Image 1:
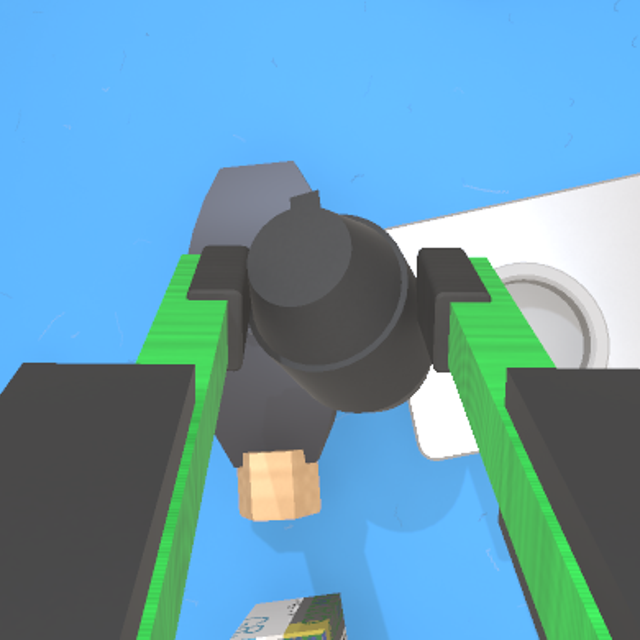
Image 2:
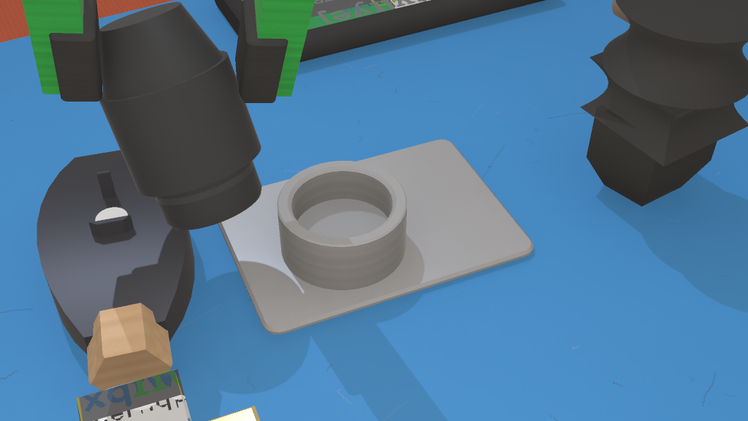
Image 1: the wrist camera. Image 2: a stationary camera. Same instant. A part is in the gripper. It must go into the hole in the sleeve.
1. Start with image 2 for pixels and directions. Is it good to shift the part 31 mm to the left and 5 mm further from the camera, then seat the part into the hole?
Not yet. That move goes the wrong way. Swing the part's tail end 14 degrees to the right and 20 degrees nearer to the camera, pivoting on its tip. Shift the part 31 mm to the right and 5 mm further from the camera. Then guide it straight in.
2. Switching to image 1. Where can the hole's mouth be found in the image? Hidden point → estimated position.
[528, 340]
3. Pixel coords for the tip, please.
[376, 356]
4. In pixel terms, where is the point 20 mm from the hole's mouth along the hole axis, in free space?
[538, 338]
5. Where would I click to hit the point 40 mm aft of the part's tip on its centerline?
[312, 272]
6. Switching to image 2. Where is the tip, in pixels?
[215, 206]
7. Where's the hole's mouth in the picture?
[342, 200]
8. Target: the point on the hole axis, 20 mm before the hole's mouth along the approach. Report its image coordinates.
[340, 136]
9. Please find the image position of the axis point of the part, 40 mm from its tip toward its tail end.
[152, 46]
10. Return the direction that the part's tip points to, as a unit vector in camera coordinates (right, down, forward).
[0.28, 0.88, 0.39]
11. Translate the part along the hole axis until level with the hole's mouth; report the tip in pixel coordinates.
[218, 226]
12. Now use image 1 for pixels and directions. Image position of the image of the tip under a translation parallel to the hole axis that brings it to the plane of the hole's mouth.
[378, 356]
